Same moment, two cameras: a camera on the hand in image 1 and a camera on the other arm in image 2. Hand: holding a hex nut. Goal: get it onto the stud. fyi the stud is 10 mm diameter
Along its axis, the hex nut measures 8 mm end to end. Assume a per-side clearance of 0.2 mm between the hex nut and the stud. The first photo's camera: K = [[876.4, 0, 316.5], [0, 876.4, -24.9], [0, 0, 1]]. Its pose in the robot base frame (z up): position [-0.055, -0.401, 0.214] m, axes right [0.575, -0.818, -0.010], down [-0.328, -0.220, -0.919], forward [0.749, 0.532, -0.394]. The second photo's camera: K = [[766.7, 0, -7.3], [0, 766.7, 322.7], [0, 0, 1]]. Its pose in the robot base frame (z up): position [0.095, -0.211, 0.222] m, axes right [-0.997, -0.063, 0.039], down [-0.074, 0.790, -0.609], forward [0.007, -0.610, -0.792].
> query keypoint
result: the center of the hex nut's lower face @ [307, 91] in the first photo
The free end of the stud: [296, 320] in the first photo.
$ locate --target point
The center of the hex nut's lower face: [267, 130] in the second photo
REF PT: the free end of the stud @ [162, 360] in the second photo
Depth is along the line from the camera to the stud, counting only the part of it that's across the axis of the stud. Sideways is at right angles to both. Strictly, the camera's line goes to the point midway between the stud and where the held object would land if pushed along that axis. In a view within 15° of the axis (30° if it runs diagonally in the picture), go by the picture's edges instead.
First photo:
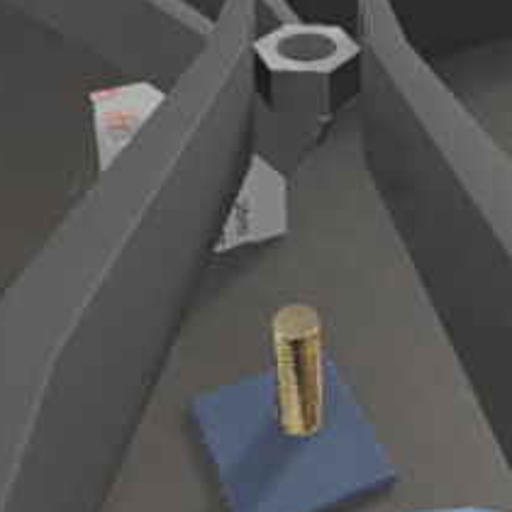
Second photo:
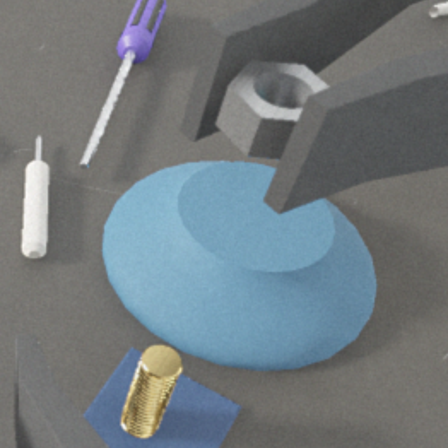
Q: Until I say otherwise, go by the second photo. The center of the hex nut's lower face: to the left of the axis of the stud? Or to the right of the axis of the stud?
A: Right
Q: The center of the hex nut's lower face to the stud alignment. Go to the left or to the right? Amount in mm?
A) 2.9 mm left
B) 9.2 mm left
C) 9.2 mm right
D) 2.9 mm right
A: A
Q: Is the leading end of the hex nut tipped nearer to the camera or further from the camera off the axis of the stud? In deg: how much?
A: 0°
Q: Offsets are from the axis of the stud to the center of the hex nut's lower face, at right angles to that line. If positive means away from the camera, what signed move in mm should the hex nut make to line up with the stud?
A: -10.0 mm
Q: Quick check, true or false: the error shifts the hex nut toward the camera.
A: False
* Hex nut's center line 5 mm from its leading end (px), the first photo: [306, 65]
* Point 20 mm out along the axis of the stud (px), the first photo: [294, 243]
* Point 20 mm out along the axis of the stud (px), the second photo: [182, 307]
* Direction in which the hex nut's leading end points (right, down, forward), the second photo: [-0.04, 0.61, 0.79]
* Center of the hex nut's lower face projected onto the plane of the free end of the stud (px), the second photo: [185, 334]
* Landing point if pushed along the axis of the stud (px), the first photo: [311, 357]
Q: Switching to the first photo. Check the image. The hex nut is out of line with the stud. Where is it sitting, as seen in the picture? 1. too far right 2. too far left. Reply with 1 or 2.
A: 1
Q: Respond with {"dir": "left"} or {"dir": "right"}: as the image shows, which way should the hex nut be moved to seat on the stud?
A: {"dir": "left"}
